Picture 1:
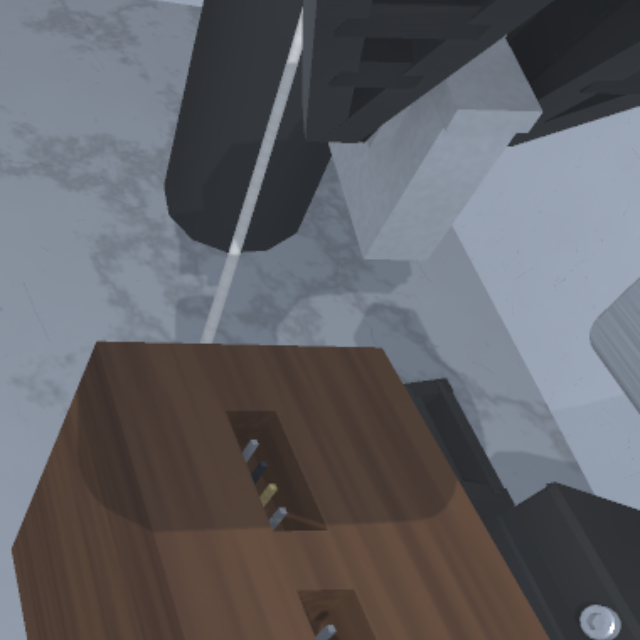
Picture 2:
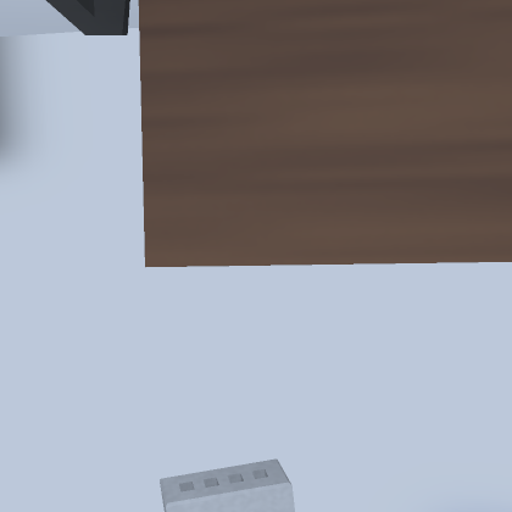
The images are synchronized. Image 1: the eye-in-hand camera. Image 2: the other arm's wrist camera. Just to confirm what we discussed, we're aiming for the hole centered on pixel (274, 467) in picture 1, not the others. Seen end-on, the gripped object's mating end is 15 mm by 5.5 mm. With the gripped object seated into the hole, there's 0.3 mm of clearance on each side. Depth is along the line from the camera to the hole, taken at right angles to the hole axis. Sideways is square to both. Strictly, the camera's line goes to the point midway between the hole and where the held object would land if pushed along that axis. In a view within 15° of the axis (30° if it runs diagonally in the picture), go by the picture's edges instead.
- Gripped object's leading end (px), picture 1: [373, 200]
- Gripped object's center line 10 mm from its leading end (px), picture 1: [421, 116]
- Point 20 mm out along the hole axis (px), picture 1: [365, 345]
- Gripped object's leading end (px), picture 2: [223, 480]
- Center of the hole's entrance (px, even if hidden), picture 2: [306, 239]
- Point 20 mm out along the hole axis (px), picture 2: [308, 406]
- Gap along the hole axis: 28.9 mm
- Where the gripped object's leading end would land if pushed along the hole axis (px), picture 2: [219, 241]
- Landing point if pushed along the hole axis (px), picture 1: [248, 395]
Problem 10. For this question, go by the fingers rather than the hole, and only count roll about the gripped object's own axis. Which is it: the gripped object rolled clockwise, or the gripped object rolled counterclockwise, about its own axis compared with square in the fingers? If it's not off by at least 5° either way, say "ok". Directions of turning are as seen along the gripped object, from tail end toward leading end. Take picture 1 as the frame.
ok
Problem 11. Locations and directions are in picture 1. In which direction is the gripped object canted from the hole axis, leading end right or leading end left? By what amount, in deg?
Right, 2°
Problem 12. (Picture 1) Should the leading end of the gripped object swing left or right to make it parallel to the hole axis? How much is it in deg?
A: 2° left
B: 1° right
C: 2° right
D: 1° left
A
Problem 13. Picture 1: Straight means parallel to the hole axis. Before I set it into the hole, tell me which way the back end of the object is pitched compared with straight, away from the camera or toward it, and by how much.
Toward the camera by 11°
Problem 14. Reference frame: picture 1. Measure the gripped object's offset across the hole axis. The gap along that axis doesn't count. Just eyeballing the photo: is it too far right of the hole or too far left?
It's too far left.
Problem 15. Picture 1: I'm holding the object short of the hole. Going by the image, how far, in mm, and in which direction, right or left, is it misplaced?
6.6 mm, left
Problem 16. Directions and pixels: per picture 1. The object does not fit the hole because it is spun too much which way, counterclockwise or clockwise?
clockwise
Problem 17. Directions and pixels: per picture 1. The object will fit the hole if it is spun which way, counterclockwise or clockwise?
counterclockwise
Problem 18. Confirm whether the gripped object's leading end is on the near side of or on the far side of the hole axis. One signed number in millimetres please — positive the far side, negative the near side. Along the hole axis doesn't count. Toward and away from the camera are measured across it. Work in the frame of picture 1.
7.8
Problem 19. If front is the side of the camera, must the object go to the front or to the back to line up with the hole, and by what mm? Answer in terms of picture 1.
To the front, 7.8 mm.
